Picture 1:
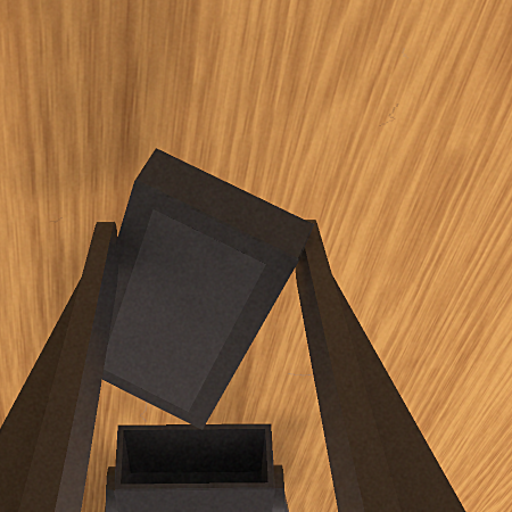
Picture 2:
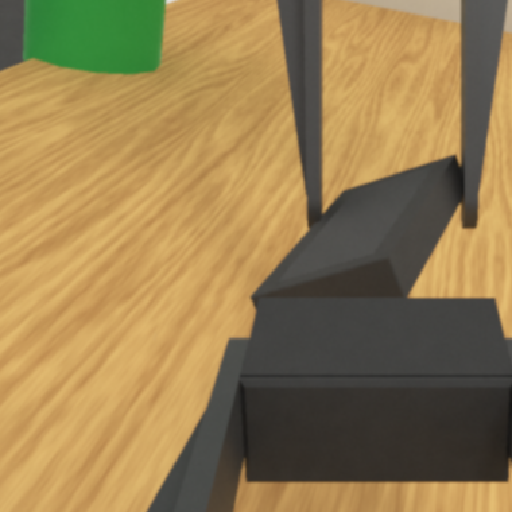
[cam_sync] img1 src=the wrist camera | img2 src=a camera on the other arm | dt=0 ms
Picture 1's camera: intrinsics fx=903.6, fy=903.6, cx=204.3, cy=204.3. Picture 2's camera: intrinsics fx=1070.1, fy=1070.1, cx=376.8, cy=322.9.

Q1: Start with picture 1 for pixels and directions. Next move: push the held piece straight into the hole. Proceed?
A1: No. Tilt the held piece's rear end 15 deg to the left and 2 deg away from the viewer, pivoting on its tip. Turn it 22 deg anticlockwise, as seen from its rear end. Move the held piece 10.0 mm to the right and 5.7 mm toward the viewer. Then push it straight in.
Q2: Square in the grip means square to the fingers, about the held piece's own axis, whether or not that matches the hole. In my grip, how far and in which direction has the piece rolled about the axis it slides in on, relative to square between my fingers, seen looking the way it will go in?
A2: 23° clockwise
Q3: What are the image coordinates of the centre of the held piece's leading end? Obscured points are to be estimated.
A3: (148, 383)
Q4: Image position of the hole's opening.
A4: (194, 455)
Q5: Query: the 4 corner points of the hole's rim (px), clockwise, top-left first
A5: (123, 430), (265, 428), (268, 482), (120, 484)
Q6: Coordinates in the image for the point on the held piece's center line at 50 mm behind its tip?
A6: (199, 263)
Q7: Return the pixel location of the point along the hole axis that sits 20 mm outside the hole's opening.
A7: (193, 420)
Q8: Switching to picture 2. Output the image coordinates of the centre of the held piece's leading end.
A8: (325, 298)
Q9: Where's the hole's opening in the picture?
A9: (377, 343)
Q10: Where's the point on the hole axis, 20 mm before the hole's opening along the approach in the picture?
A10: (377, 296)
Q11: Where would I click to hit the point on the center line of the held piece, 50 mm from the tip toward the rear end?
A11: (386, 214)
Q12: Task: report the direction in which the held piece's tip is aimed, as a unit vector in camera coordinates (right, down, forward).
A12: [-0.25, 0.43, -0.87]
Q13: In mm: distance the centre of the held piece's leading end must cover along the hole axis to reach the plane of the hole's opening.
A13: 29.7 mm
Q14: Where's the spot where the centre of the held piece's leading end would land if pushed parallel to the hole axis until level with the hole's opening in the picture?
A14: (318, 367)
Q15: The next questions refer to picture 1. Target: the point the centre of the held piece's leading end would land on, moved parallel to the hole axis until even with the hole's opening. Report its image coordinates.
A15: (154, 439)
